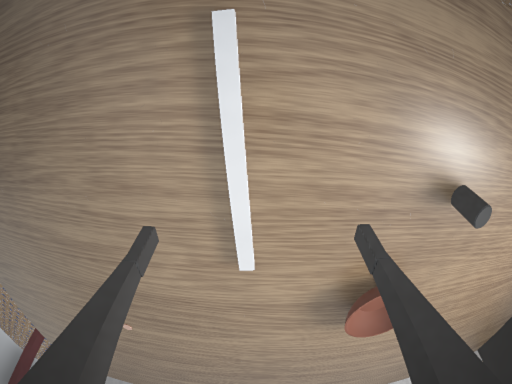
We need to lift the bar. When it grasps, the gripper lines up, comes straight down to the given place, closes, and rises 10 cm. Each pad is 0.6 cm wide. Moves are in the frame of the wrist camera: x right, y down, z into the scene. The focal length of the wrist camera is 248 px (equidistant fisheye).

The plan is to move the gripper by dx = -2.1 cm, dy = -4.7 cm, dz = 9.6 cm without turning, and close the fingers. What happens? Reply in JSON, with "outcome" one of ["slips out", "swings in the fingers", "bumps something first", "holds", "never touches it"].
{"outcome": "never touches it"}

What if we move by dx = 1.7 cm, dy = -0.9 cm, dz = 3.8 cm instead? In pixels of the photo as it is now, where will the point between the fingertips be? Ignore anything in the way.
[285, 208]

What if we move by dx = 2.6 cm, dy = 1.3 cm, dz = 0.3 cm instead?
[312, 261]

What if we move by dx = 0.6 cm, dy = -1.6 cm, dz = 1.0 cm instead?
[269, 196]

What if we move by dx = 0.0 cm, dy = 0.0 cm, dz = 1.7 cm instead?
[256, 229]
